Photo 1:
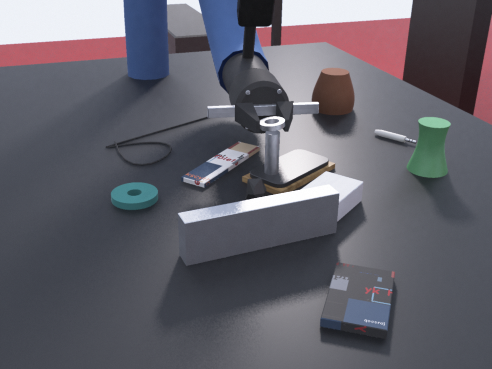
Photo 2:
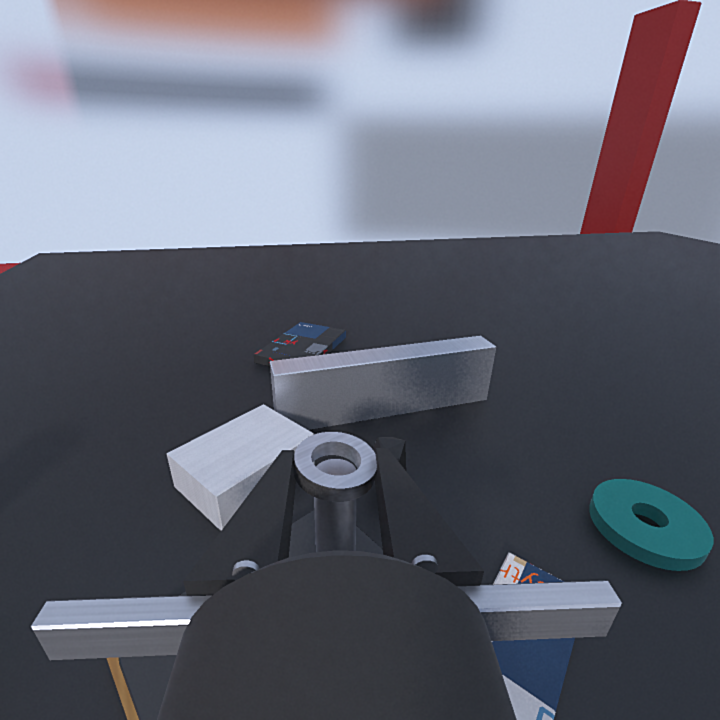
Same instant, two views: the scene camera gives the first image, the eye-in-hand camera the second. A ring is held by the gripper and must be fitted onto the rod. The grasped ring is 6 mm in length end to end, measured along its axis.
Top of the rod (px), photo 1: (272, 132)
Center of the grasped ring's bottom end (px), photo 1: (272, 126)
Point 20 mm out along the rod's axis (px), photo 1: (273, 113)
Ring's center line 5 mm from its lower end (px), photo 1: (271, 121)
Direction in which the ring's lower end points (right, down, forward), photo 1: [0.10, 0.89, 0.44]
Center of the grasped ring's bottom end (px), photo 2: (334, 471)
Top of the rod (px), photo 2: (335, 473)
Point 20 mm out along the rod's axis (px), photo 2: (334, 424)
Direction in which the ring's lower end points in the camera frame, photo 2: [-0.13, 0.88, 0.45]
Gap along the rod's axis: 4.6 mm
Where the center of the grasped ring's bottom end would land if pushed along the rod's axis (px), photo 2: (334, 482)
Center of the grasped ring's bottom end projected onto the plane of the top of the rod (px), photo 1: (272, 130)

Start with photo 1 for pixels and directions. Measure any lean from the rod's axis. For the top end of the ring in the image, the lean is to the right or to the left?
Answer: left

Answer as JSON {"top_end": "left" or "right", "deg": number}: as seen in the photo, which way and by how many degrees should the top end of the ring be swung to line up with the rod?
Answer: {"top_end": "right", "deg": 7}

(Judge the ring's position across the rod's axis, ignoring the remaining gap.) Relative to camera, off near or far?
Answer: Far

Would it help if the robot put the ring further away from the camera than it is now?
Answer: No

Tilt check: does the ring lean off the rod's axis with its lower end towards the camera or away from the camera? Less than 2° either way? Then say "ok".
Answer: ok
